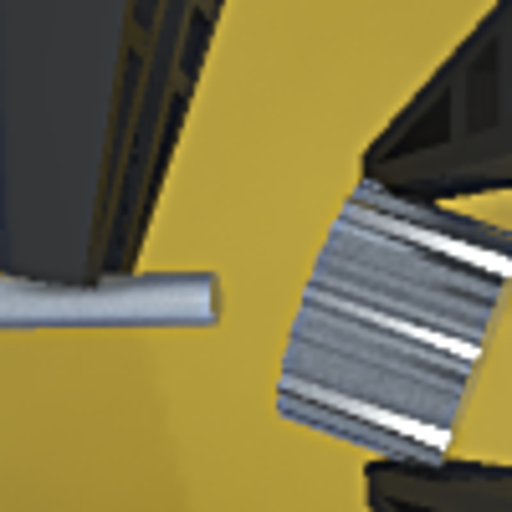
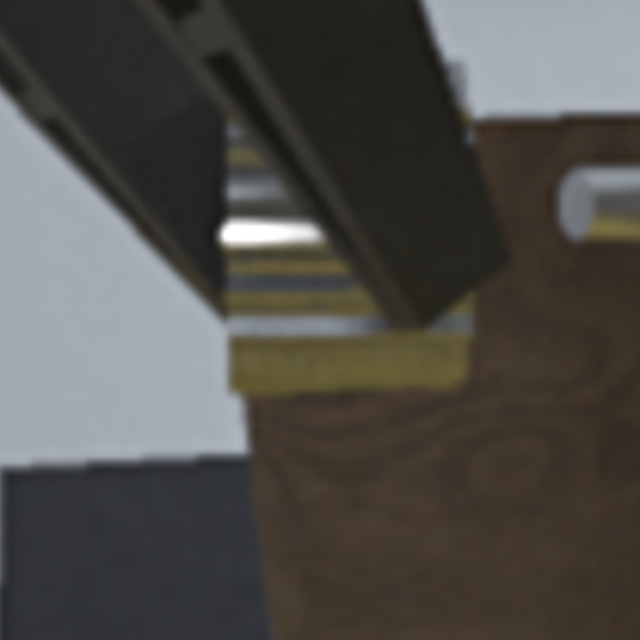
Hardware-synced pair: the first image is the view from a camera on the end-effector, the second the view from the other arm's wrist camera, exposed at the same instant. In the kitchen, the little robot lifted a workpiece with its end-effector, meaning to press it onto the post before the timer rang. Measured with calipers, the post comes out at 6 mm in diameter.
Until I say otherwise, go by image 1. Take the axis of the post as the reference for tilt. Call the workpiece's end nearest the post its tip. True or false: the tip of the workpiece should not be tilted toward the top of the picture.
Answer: True
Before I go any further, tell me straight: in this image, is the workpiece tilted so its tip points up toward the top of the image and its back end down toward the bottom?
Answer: Yes
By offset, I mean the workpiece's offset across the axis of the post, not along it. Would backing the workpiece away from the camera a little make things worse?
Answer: Yes
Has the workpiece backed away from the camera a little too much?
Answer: Yes
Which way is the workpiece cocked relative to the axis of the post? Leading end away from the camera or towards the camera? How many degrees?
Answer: away, 2°
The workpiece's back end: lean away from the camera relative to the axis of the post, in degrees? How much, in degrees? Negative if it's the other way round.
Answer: -2
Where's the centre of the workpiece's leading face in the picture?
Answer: (325, 298)
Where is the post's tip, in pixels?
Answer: (216, 298)
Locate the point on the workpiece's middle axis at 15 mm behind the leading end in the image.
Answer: (452, 345)
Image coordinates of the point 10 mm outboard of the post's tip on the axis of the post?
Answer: (306, 297)
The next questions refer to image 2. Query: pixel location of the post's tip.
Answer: (576, 205)
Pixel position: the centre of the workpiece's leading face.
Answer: (457, 223)
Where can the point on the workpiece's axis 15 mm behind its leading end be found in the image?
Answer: (274, 223)
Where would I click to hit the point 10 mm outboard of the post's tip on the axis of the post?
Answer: (476, 205)
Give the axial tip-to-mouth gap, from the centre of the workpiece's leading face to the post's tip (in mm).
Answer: 11.8 mm
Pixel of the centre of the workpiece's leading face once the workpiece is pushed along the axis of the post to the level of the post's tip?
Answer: (576, 222)
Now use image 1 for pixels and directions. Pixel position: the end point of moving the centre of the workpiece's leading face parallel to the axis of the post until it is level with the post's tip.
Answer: (219, 300)
